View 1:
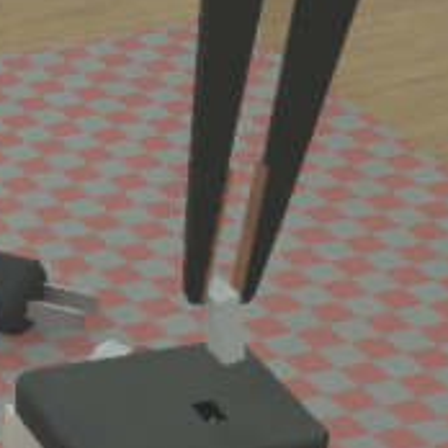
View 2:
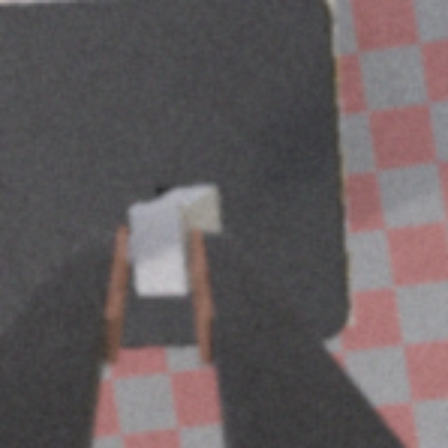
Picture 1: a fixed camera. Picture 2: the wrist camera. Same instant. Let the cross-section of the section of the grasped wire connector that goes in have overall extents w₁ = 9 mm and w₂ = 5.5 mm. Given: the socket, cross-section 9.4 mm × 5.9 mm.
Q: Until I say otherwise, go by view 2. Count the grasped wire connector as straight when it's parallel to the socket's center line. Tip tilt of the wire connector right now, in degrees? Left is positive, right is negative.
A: -11°
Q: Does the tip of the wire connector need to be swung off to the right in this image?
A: No.
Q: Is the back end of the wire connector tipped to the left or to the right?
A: left
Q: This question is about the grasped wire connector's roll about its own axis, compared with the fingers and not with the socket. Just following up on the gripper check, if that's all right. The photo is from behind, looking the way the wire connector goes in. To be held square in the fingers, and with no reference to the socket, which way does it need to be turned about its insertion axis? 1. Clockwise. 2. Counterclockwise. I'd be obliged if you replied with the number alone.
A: 1
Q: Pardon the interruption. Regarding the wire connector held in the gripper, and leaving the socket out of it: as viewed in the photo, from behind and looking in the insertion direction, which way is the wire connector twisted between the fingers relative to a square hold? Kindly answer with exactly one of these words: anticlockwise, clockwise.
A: anticlockwise
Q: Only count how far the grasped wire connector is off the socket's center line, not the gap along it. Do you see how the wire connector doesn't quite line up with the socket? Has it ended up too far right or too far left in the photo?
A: It's ended up too far right.
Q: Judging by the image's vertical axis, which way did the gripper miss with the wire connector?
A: Up
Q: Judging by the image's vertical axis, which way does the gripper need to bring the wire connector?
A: Down
